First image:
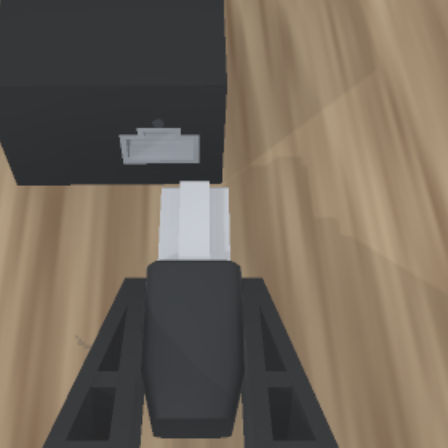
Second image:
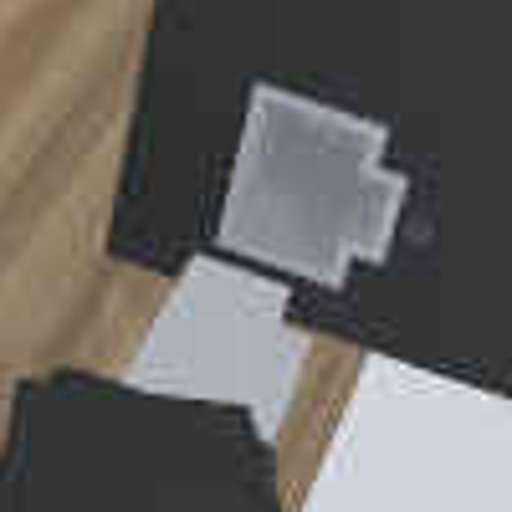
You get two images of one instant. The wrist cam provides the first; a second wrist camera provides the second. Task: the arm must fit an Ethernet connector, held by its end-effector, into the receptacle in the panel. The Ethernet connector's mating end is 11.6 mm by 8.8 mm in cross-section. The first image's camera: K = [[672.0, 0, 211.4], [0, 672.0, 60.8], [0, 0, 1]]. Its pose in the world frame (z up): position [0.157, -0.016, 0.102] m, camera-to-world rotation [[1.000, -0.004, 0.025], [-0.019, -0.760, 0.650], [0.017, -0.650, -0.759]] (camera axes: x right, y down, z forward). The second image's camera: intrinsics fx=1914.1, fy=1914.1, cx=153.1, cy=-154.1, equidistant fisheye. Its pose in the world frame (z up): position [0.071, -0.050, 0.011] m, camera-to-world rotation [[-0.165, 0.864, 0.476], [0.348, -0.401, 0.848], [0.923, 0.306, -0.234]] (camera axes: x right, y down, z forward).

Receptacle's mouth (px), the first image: [160, 149]
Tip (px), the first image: [195, 196]
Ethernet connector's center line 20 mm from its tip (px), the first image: [193, 308]
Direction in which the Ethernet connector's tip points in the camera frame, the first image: [-0.01, -0.75, 0.66]
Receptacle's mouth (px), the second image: [299, 188]
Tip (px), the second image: [226, 333]
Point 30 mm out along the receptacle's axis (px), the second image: [144, 479]
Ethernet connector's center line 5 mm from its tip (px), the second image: [202, 379]
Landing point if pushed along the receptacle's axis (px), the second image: [268, 253]
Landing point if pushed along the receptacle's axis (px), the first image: [194, 152]

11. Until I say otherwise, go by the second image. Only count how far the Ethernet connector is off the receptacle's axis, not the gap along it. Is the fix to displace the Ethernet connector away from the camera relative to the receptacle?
No

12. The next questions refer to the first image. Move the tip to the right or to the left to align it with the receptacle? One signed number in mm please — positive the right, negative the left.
-6.4
